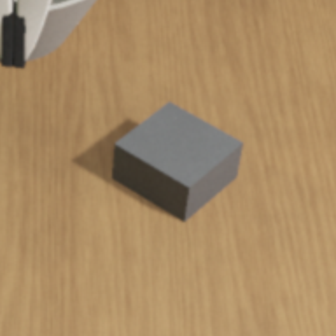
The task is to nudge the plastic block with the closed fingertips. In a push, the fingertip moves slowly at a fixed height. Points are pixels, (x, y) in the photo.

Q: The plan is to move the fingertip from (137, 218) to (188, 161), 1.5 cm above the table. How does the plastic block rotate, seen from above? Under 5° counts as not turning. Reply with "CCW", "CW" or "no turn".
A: CCW
